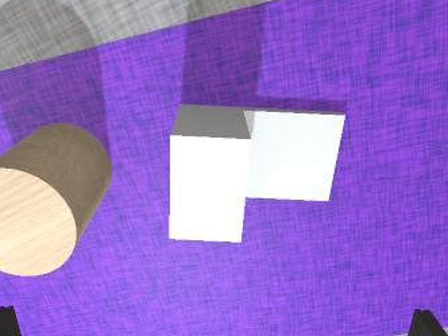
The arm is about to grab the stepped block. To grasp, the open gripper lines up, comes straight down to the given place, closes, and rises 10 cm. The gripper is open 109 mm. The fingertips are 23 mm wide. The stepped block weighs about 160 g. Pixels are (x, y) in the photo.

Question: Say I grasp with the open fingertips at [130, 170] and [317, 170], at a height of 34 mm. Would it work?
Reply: Yes.
